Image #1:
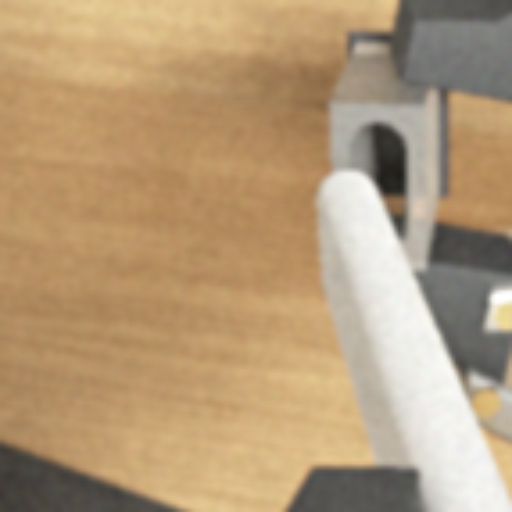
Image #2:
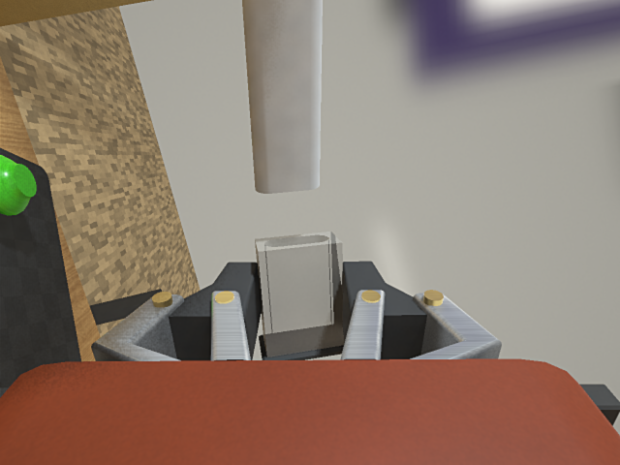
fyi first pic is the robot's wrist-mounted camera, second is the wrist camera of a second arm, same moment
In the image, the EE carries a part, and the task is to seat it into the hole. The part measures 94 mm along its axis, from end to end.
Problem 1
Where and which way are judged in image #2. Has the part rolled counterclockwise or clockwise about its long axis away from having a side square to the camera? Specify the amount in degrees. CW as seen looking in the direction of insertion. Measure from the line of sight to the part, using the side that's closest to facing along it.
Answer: counterclockwise, 10.4 degrees
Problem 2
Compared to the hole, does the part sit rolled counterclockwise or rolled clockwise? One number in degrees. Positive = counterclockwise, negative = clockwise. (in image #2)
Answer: +1.6
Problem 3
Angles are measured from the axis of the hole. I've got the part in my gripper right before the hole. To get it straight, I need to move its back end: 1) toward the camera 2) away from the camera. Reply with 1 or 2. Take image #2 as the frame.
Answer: 2
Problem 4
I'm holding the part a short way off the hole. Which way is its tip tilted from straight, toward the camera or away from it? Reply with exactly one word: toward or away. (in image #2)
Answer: away
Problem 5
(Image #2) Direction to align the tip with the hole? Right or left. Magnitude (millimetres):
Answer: right, 1.8 mm
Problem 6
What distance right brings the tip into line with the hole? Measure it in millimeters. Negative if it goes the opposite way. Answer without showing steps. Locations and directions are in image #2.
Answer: +1.8
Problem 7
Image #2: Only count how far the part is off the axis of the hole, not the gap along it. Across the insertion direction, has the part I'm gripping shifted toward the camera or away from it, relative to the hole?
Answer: It has shifted away from the camera.
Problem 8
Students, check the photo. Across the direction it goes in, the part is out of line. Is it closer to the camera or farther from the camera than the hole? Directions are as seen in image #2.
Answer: Farther
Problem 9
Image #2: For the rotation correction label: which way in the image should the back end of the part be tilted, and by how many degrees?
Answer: Left, 2.0°
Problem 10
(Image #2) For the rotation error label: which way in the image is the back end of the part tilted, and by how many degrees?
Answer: Right, 2.0°
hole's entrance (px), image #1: [379, 188]
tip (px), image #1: [349, 240]
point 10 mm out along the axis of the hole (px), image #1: [371, 214]
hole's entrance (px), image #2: [297, 240]
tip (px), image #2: [287, 186]
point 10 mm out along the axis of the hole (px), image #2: [295, 206]
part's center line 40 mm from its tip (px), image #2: [283, 27]
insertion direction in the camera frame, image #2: [0.05, 0.96, 0.27]
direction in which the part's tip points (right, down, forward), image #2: [0.00, 0.87, 0.49]
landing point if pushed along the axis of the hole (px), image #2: [290, 239]
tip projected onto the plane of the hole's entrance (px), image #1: [362, 198]
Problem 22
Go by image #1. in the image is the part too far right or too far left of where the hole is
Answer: too far left
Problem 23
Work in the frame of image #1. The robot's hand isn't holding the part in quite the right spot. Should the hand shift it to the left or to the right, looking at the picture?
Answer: It should shift it to the right.
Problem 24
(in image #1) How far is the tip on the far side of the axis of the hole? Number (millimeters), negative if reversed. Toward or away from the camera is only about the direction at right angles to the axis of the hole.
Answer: +2.0
